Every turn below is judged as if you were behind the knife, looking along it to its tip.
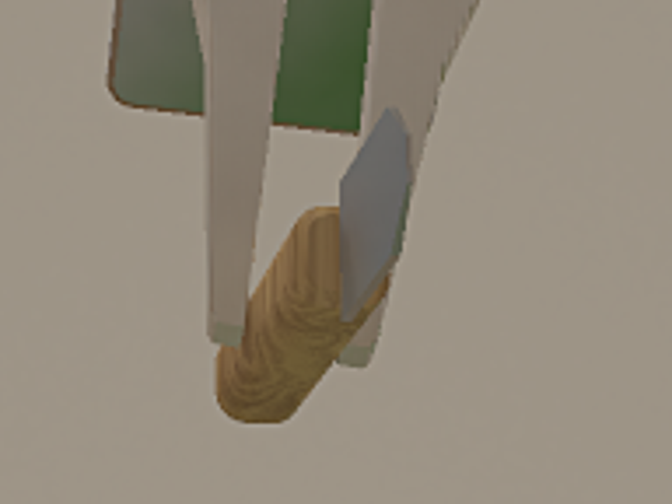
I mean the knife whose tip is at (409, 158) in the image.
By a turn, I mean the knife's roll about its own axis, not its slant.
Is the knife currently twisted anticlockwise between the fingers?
No
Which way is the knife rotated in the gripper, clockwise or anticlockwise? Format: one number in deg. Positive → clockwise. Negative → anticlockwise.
+9
